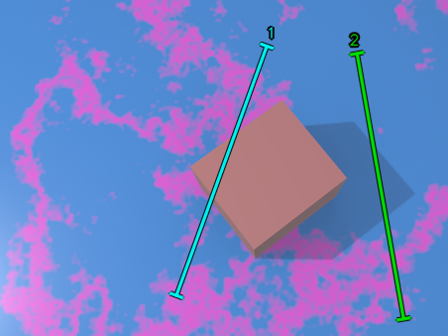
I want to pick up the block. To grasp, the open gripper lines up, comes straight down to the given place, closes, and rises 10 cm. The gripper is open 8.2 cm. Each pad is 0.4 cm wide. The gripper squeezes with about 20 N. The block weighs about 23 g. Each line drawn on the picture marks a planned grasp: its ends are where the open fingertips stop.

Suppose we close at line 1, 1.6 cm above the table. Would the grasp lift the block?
No.
